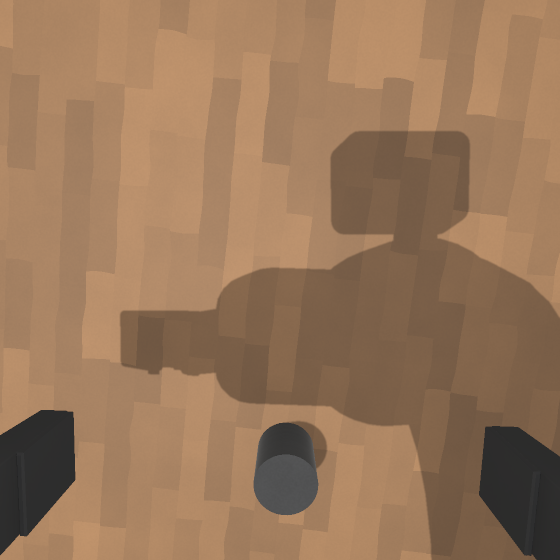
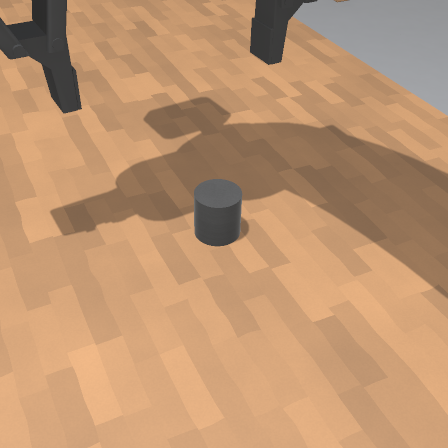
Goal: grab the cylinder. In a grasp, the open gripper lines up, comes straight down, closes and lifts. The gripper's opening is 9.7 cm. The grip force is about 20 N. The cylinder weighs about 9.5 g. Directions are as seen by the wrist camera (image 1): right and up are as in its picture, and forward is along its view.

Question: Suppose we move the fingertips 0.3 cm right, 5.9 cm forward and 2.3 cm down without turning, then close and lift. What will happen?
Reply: It's held firmly, and lifts cleanly.
